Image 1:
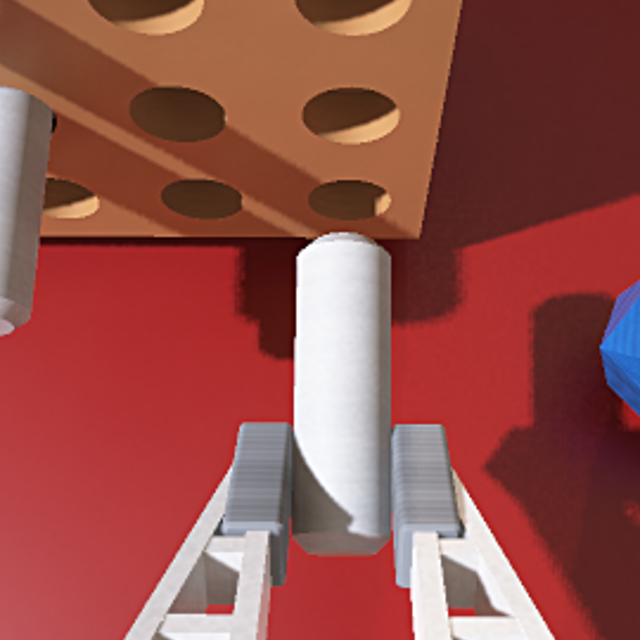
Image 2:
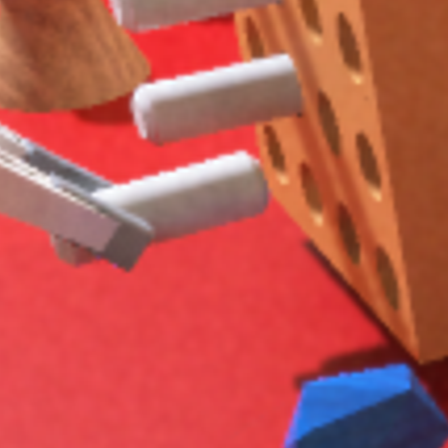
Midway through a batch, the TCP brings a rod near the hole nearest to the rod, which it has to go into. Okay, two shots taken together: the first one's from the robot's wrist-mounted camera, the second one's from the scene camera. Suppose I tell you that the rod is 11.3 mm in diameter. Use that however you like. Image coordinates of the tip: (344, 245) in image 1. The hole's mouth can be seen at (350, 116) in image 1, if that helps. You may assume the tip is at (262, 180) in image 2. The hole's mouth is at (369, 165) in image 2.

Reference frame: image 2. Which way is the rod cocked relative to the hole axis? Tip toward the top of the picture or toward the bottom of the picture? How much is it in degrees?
2° up
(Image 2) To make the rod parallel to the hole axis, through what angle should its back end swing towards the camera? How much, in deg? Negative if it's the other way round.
1
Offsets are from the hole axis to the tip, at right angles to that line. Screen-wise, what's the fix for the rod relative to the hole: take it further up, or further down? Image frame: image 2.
Take it further down on the screen.
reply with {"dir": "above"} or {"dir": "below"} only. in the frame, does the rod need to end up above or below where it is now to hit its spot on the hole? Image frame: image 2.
{"dir": "below"}
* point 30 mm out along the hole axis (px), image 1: (348, 335)
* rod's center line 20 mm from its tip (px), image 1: (342, 405)
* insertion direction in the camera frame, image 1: [0.01, -0.96, 0.28]
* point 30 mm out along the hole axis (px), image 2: (203, 204)
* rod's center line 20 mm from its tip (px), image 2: (150, 211)
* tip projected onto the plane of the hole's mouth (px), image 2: (366, 156)
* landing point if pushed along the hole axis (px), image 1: (345, 109)
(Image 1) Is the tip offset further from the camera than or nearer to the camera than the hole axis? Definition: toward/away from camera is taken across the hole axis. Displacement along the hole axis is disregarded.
nearer
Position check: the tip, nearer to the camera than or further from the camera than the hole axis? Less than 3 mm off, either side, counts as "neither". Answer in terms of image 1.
neither
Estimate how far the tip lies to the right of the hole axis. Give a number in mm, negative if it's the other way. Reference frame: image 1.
-0.6
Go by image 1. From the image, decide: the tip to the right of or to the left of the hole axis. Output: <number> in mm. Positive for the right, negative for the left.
-0.6
